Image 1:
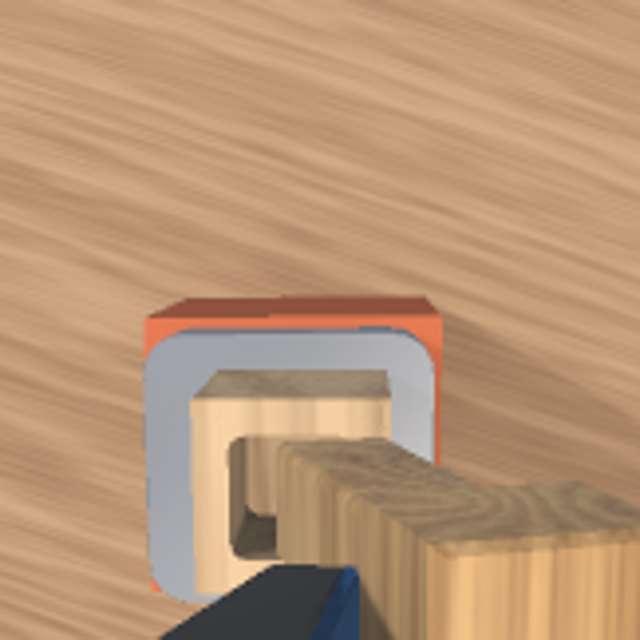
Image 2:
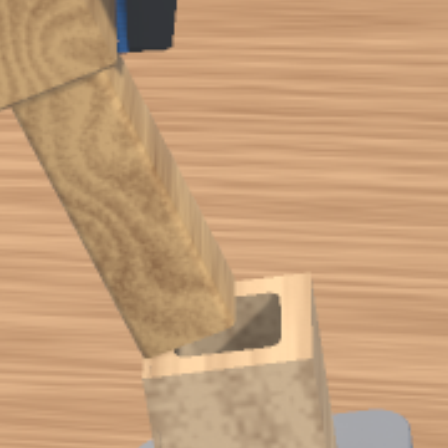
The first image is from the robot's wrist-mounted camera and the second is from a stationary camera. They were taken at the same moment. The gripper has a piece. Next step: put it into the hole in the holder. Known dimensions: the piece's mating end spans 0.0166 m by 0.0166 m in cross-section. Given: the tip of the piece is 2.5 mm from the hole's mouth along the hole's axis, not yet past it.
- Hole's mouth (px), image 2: (227, 324)
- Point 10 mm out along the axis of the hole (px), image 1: (287, 514)
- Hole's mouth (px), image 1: (291, 498)
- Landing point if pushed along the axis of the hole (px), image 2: (191, 330)
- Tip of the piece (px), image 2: (189, 317)
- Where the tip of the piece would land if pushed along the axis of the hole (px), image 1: (334, 495)
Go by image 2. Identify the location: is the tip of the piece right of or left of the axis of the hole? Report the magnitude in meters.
Left, 0.006 m
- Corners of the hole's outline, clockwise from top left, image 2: (176, 304), (280, 291), (280, 345), (174, 358)
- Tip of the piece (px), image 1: (334, 499)
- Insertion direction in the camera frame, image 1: [-0.02, -0.16, 0.99]
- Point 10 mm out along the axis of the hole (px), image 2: (219, 272)
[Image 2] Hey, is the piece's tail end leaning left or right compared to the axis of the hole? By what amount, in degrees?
Left, 16°
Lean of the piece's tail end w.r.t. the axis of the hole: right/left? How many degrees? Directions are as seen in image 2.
Left, 16°
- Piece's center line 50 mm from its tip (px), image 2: (61, 72)
